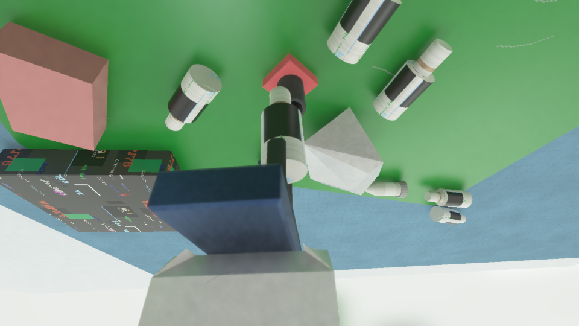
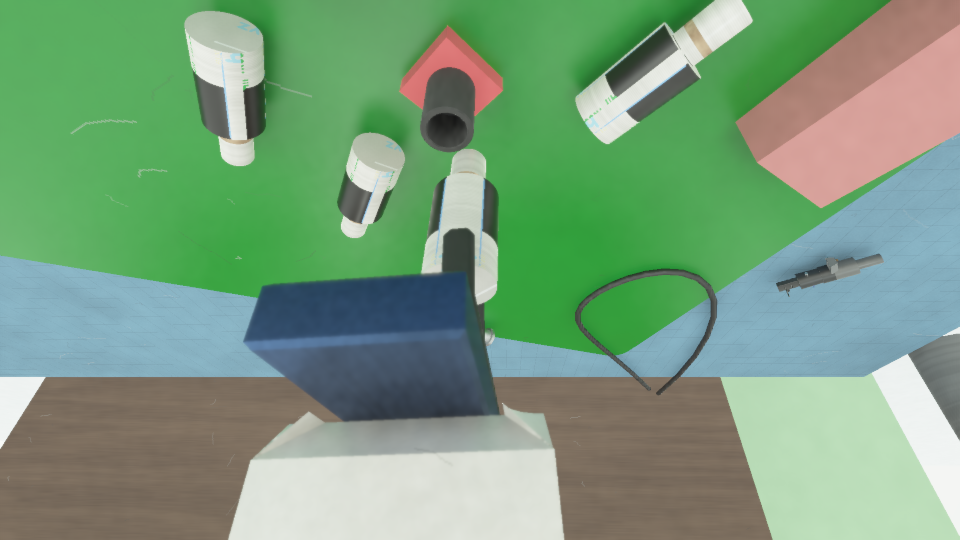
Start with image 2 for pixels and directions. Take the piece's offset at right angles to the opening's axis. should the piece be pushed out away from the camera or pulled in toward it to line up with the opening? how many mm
pulled in toward the camera, 10 mm

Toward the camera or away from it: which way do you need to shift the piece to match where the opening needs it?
Toward

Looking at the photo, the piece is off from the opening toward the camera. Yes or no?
No

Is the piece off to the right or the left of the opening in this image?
The right

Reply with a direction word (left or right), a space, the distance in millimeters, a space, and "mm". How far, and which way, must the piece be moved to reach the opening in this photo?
left 7 mm
